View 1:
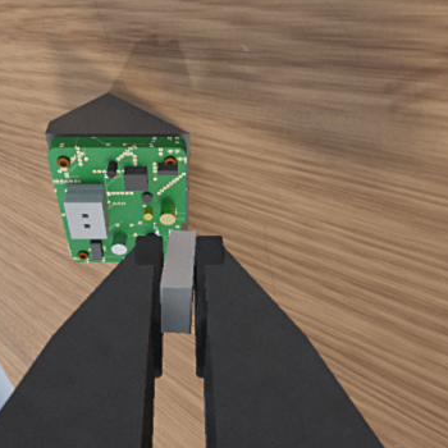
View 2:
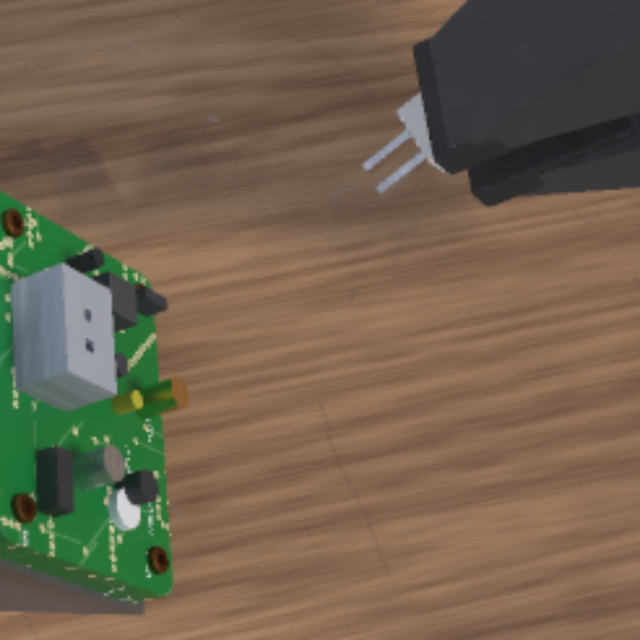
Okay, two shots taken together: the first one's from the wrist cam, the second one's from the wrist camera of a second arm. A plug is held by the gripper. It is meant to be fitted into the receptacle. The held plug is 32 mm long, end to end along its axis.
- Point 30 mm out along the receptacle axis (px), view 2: (272, 263)

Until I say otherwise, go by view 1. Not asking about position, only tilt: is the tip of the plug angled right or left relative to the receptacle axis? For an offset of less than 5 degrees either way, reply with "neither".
Right

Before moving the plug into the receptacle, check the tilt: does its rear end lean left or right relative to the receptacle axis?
Left
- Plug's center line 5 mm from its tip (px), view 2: (400, 159)
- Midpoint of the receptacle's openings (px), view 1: (86, 221)
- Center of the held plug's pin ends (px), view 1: (184, 234)

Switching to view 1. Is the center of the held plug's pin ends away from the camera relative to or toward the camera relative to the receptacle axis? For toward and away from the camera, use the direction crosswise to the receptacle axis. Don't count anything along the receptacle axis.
Toward

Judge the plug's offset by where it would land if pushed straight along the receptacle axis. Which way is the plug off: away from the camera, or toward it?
toward
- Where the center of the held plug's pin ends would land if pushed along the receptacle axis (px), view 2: (197, 248)

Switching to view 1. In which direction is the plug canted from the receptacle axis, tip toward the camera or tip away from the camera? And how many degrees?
Away, 18.8 degrees

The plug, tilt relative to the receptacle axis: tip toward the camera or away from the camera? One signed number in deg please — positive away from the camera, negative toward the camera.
+18.8
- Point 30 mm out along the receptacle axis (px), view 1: (70, 292)
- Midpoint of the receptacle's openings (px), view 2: (90, 329)
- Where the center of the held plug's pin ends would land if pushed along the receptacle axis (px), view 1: (183, 160)
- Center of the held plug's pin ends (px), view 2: (373, 180)
